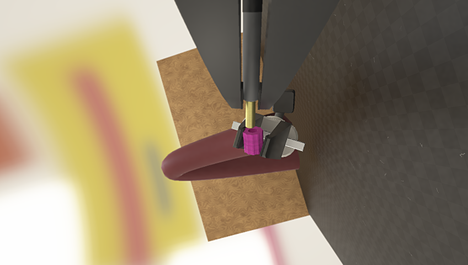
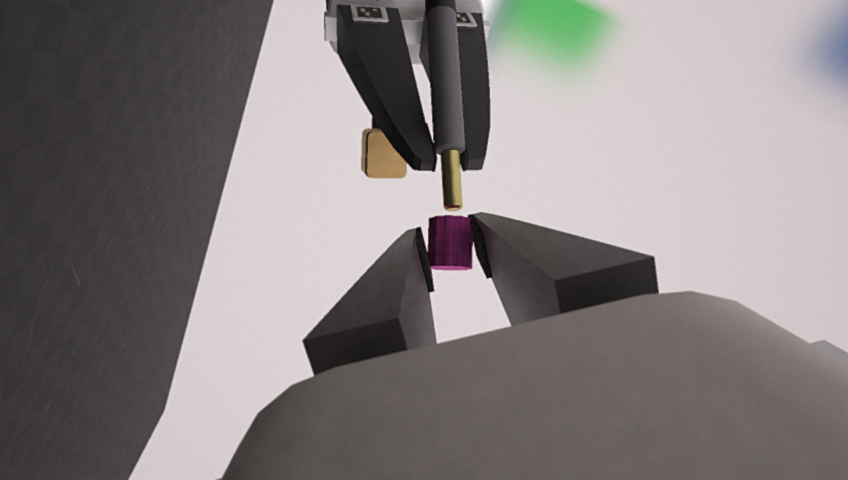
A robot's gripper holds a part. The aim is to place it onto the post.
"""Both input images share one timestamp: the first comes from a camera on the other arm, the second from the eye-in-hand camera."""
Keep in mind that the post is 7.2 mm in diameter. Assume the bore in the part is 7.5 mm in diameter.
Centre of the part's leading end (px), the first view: (252, 130)
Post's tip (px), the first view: (250, 127)
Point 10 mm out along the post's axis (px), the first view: (250, 138)
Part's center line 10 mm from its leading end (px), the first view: (253, 141)
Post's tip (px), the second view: (453, 209)
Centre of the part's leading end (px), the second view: (450, 219)
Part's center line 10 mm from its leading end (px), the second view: (449, 247)
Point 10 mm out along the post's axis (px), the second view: (455, 236)
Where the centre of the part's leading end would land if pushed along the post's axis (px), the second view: (449, 208)
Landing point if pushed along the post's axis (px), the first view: (252, 125)

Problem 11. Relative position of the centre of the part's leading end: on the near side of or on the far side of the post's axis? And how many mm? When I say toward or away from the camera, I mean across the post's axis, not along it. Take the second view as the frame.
3.1 mm to the near side

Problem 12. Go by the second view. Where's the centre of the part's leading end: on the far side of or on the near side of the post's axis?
Near side

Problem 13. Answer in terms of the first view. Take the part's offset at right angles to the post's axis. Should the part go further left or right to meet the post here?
left

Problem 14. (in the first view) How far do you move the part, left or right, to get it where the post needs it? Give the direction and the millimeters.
2.0 mm left
